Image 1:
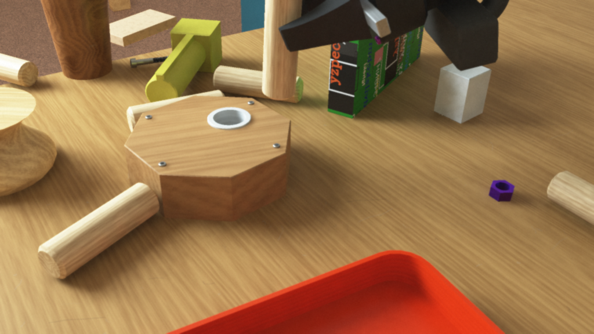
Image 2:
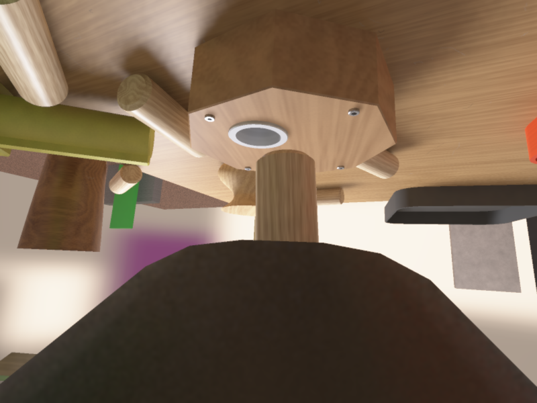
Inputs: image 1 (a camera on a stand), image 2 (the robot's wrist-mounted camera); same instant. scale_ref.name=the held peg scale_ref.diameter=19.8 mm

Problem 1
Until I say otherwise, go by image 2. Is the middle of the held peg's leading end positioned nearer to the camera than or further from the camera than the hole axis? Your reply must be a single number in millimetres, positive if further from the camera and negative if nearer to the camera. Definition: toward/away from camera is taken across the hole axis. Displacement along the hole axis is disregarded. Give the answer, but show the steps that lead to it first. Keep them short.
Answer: Image 2: tip at (285, 158), hole at (258, 137)
Image 1: tip at (278, 93), hole at (229, 117)
Let g be the gap along the axis, d the offset away from image 2's camera, and s the offset to the right in image 2
s ≈ 10.7 mm
In image 2 it looks 6.4 mm out along the axis: 0.92 g + 0.4 d - 0.02 s = 6.4
In image 1 it looks 29.7 mm across the axis (right is positive): -1.0 d + 0.04 s = 29.7
Solving: g = 19.9 mm, d = -29.3 mm
Final answer: -29.3
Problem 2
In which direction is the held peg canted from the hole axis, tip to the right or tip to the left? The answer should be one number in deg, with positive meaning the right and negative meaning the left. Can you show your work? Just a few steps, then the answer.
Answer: Tip at (285, 158)
20 mm back along its center line: (286, 217)
If it were straight, that would be at (283, 217)
The difference has a component of 3.1 px to the right
At about 3.11 px/mm, that's 3.1 / 3.11 = 1.0 mm
Its tail end leans asin(1.0 / 20) = 3° that way, so its tip points to the left
Final answer: -3
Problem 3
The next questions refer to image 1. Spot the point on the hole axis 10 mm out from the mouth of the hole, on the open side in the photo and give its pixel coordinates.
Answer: (228, 102)
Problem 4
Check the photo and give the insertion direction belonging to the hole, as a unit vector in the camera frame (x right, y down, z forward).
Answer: [-0.02, 0.83, 0.55]
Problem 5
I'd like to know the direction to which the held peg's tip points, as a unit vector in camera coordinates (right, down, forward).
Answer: [-0.06, 0.81, 0.59]
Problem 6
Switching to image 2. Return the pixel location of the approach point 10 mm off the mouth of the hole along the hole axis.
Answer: (257, 158)
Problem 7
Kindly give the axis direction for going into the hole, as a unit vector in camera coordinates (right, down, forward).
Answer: [0.04, -0.98, 0.21]
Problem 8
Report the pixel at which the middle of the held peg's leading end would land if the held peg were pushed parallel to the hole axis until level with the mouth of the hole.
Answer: (286, 104)
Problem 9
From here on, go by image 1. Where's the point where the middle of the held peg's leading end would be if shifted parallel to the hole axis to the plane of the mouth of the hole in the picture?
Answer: (278, 122)
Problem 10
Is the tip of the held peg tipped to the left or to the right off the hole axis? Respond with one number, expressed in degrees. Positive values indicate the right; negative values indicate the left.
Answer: -2
